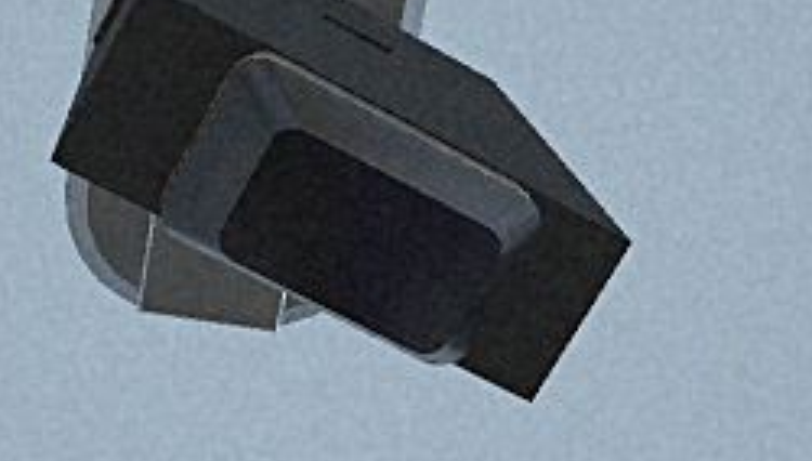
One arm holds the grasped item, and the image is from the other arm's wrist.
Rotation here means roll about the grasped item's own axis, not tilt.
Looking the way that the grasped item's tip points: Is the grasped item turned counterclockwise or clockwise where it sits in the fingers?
Counterclockwise
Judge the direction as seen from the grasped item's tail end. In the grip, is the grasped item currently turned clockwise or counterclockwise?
Counterclockwise
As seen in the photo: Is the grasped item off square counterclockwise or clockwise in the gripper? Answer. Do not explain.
Clockwise
